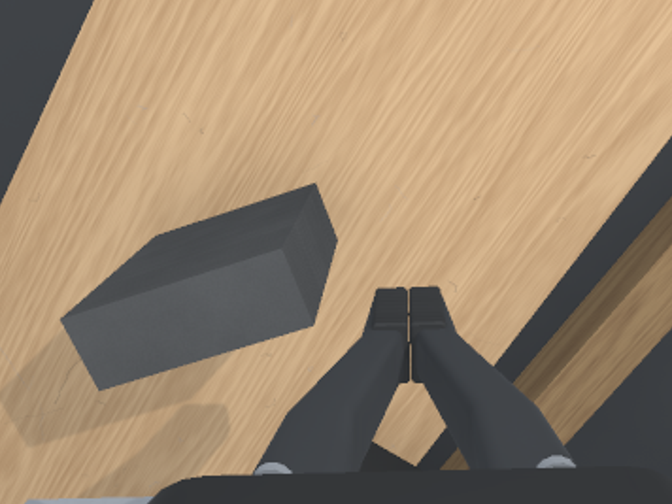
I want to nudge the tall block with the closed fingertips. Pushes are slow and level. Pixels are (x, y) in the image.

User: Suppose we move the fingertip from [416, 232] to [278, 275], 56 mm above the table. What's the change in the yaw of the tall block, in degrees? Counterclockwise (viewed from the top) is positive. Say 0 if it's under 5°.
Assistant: 0
